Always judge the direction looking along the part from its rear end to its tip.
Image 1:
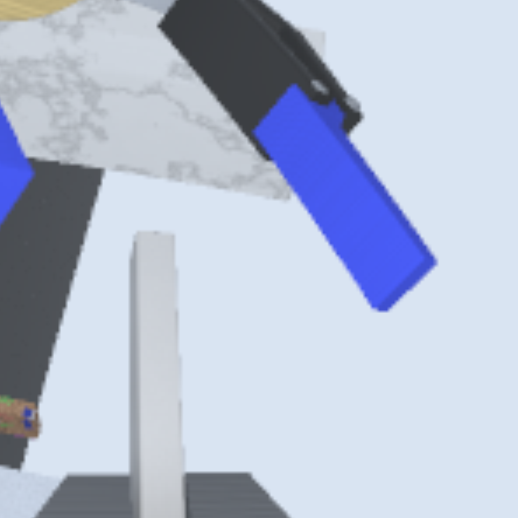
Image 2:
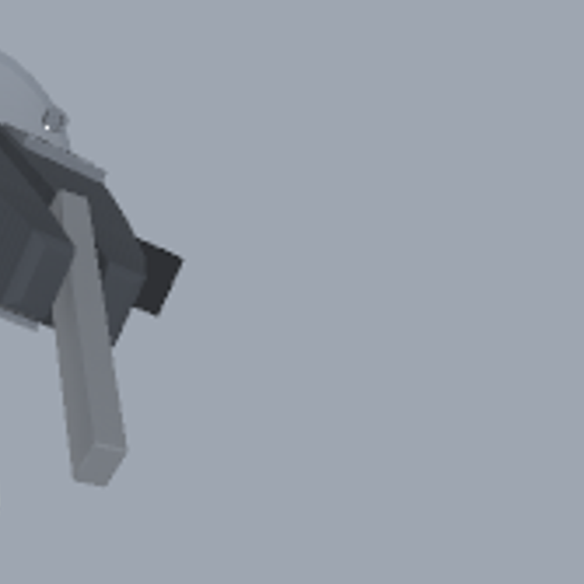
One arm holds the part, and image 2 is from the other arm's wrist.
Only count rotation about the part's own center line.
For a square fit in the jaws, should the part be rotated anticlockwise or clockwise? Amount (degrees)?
anticlockwise, 8°
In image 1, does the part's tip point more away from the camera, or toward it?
away
